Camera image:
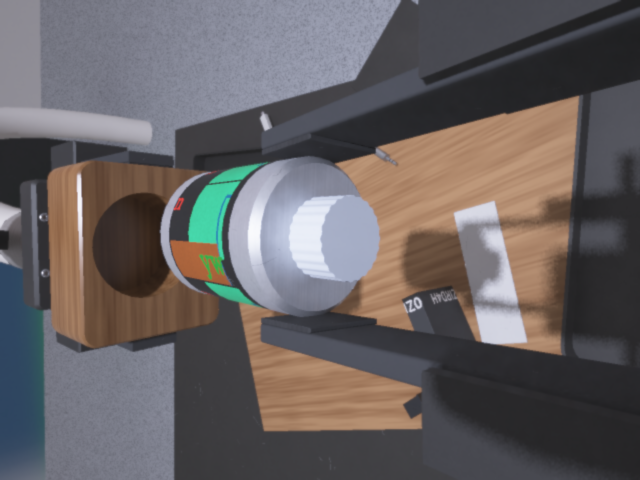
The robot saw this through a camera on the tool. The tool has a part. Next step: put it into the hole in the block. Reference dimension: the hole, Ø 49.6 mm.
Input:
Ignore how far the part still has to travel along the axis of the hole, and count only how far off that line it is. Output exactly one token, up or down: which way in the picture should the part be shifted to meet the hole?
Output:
down

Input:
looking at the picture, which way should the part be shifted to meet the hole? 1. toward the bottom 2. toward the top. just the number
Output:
1

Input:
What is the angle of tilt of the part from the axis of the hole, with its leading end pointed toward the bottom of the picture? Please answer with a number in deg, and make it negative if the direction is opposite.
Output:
0

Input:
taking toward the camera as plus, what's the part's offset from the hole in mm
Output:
+4 mm

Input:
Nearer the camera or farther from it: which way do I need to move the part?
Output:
Farther from it.

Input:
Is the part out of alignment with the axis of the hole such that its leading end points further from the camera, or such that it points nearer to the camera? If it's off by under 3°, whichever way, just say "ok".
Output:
Further
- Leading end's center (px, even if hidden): (217,233)
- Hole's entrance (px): (147,245)
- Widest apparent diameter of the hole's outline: 105 px
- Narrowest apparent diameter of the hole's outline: 100 px
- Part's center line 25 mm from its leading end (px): (256,234)
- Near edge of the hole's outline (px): (92,243)
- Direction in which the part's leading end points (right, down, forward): [-0.68, -0.03, 0.73]
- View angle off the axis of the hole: 27°
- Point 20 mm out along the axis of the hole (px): (169,246)
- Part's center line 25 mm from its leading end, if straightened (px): (262,234)
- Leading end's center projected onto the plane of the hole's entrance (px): (140,231)
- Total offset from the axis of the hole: 0.8 cm
